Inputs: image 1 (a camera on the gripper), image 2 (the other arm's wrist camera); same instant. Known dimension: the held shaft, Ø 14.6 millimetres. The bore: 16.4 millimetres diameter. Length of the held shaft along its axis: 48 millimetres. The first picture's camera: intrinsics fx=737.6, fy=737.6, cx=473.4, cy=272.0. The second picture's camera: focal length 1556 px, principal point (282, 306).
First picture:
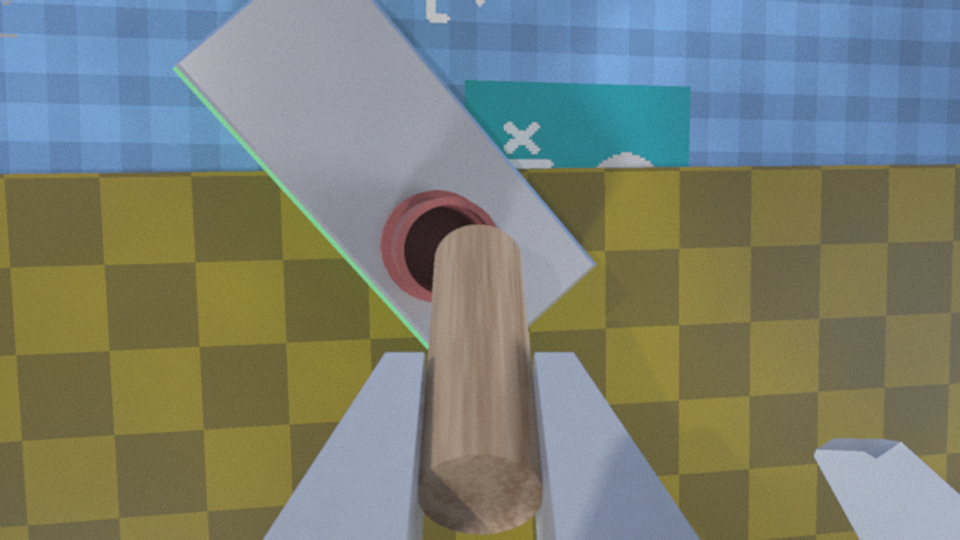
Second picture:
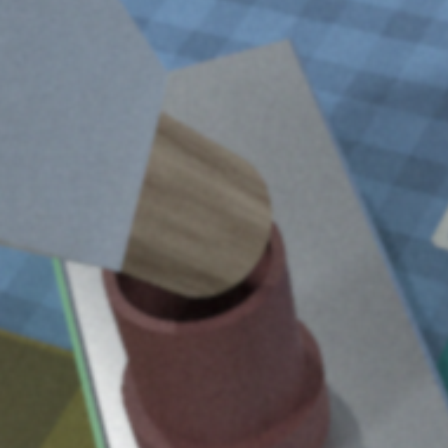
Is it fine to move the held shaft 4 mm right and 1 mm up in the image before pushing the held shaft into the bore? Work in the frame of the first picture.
No. That move goes the wrong way. Tilt the held shaft's rear end 8° right and 32° up in the image, pivoting on its tip. Shift the held shaft 4 mm left and 1 mm up in the image. Then slide it straight in.
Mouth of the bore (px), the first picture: (449, 250)
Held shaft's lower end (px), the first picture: (478, 261)
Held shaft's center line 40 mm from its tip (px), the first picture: (479, 445)
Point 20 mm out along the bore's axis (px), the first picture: (465, 256)
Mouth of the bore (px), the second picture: (193, 260)
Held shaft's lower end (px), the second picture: (205, 222)
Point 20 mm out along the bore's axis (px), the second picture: (158, 119)
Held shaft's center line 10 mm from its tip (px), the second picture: (151, 197)
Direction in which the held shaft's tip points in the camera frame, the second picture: [0.44, 0.19, 0.88]
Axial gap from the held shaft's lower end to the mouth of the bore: 9 mm
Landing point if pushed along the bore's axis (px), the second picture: (218, 280)
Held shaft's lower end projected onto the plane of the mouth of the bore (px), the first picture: (470, 258)
